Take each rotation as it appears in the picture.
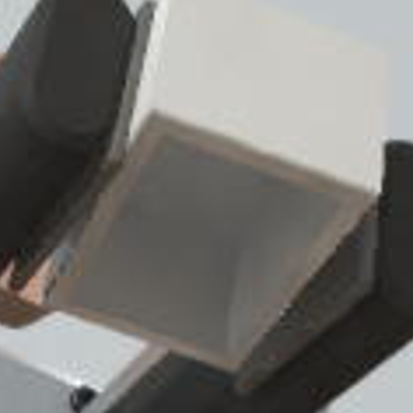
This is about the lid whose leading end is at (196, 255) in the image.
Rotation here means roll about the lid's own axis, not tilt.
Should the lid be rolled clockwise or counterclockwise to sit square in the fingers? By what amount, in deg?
Clockwise, 8°

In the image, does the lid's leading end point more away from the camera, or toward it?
Toward
